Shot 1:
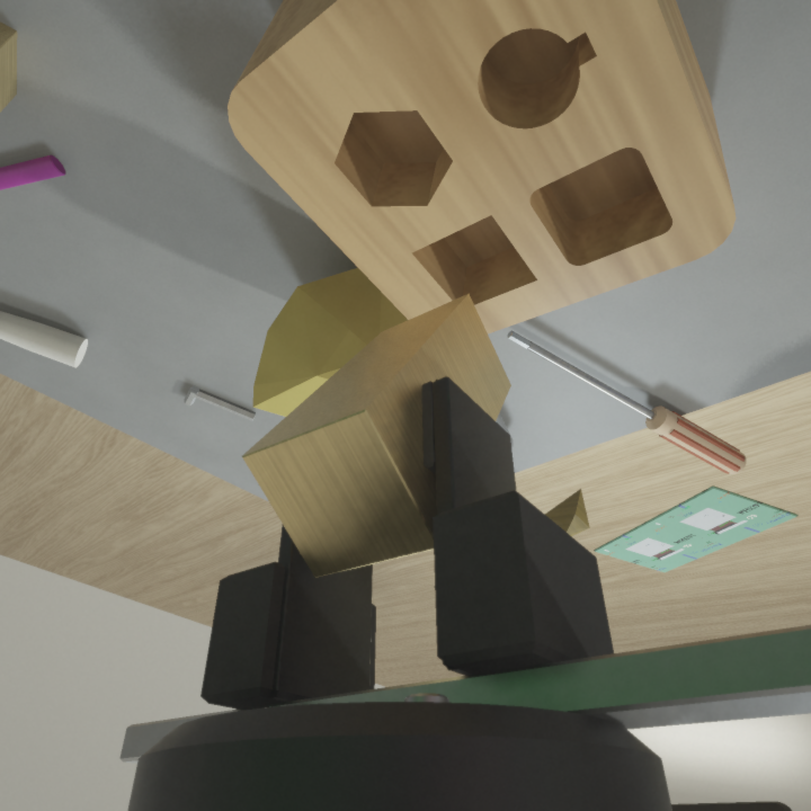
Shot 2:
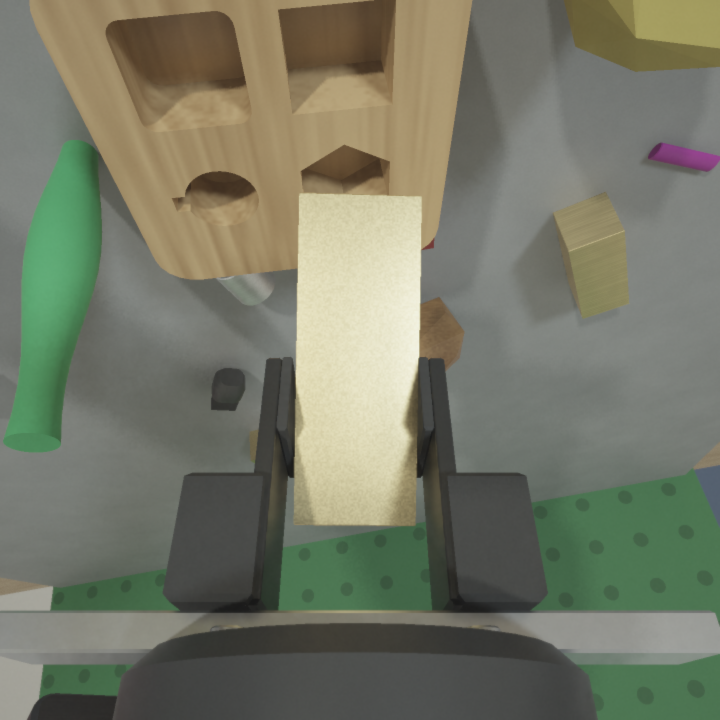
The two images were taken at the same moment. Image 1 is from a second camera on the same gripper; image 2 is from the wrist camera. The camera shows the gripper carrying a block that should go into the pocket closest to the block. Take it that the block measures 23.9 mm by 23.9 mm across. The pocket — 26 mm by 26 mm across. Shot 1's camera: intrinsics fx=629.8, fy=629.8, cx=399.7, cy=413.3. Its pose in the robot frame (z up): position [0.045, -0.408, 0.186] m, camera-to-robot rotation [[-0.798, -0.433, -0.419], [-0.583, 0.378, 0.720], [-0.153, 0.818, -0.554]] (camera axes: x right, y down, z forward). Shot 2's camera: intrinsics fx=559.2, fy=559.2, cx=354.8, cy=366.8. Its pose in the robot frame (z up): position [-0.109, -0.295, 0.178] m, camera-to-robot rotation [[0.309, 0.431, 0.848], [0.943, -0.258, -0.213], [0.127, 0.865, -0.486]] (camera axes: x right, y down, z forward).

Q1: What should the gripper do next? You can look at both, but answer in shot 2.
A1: Swing the block's rear end 11 degrees right and 29 degrees towards the camera, pivoting on its leading end. Move the block 2.0 mm right and 8.1 mm towards the camera. Then guide it straight in.

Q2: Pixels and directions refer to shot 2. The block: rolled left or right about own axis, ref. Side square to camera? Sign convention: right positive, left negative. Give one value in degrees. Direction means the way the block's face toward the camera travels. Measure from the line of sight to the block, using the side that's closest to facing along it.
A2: 2
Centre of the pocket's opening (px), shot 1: (474, 266)
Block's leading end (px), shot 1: (445, 357)
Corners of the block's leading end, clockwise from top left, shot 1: (382, 331), (469, 293), (511, 384), (425, 415)
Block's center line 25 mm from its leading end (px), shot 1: (415, 398)
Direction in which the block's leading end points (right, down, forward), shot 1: [0.31, -0.41, 0.85]
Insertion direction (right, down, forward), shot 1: [0.15, -0.82, 0.55]
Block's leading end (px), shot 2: (358, 210)
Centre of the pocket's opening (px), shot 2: (340, 61)
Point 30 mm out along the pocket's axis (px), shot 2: (356, 145)
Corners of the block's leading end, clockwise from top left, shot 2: (299, 191), (421, 195), (406, 225), (305, 222)
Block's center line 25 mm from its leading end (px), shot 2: (356, 325)
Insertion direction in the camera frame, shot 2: [-0.13, -0.86, 0.49]
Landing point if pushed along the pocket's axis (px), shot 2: (337, 93)
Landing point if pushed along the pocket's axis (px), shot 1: (462, 245)

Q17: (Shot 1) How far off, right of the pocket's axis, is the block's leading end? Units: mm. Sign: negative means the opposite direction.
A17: -4.3

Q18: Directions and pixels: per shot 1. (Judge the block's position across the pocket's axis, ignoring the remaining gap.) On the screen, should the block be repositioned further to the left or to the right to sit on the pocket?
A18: It should be repositioned further to the right.

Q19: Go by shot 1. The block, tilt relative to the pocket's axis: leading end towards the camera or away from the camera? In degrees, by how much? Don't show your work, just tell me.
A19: 29 degrees away

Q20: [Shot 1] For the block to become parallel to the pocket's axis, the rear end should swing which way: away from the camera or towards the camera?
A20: Away
